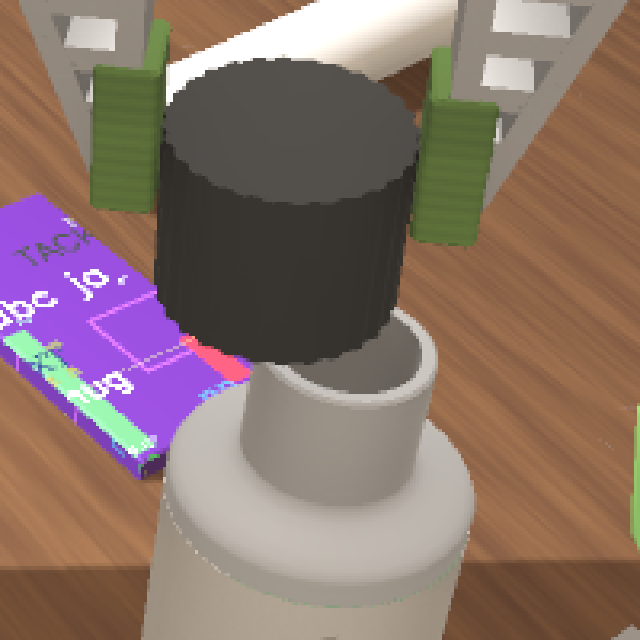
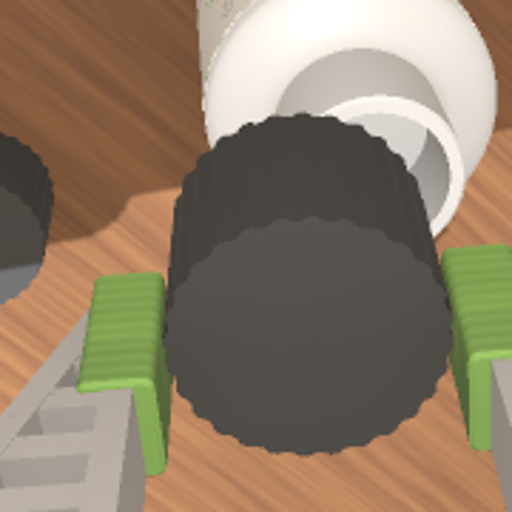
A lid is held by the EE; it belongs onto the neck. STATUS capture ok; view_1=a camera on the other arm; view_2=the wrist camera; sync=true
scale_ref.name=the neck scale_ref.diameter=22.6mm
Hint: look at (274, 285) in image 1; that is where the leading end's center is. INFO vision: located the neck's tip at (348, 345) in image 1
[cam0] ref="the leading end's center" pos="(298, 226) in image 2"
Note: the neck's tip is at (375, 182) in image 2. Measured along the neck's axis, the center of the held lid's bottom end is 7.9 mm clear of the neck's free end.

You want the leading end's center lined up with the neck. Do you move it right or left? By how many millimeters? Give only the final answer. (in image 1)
10.1 mm right

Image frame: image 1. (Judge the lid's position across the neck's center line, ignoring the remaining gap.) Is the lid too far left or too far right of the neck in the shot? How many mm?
Left, 10.1 mm

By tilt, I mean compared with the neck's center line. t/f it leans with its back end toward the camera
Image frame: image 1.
true

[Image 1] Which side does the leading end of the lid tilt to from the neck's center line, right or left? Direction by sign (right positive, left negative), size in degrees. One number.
3

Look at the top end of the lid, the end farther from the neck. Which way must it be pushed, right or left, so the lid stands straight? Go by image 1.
Right
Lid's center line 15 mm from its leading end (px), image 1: (285, 185)
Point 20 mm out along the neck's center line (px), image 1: (375, 213)
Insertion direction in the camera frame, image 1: [-0.08, 0.78, 0.62]
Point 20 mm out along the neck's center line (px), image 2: (401, 264)
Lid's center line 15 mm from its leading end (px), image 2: (304, 298)
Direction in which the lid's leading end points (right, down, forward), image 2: [-0.01, -0.48, 0.88]
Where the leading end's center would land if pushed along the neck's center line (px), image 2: (292, 196)
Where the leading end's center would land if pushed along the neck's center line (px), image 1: (266, 335)
